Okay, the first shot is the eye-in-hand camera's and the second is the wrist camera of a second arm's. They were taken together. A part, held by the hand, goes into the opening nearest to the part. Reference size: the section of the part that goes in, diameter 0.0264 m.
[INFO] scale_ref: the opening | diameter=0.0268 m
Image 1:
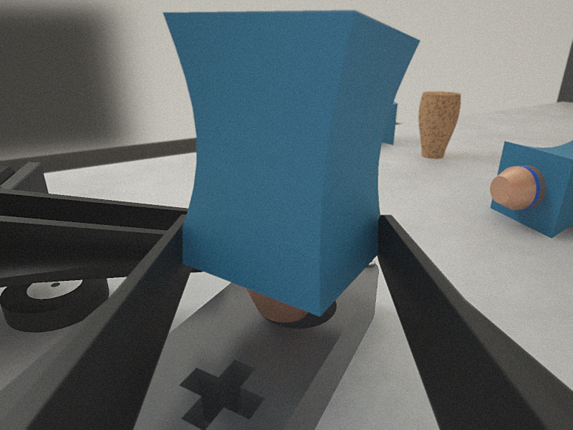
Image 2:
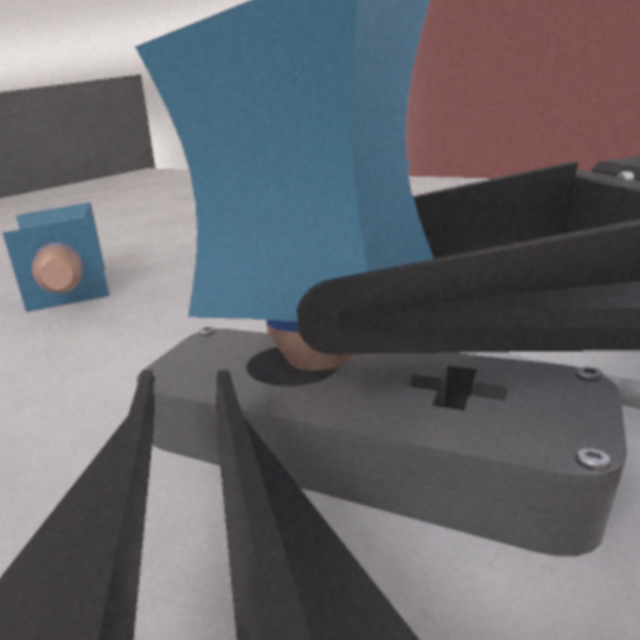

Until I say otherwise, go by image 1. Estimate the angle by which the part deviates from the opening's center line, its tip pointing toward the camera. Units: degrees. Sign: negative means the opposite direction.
3

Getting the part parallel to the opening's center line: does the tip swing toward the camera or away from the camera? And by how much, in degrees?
3° away

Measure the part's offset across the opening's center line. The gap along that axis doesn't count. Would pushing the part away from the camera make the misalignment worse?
No

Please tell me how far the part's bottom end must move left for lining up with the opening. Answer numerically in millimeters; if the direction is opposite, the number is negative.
-4.8

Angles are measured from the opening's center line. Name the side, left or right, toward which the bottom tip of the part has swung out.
left

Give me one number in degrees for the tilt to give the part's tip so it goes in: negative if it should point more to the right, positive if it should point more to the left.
-4°
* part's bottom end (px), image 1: x=282, y=307
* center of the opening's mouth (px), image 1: x=297, y=303
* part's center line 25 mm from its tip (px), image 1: x=288, y=235
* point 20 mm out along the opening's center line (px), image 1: x=297, y=251
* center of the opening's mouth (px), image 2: x=291, y=363
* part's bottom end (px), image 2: x=319, y=357
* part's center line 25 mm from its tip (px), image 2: x=310, y=269
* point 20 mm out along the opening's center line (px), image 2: x=288, y=299
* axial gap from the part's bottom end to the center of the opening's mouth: 3.6 mm
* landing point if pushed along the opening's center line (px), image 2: x=319, y=369
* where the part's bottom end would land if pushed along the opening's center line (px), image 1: x=282, y=316

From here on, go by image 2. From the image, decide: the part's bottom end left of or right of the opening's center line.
right

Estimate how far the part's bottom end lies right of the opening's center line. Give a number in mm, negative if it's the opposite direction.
7.7

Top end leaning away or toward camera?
away

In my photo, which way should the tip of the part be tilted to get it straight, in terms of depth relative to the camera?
Away from the camera
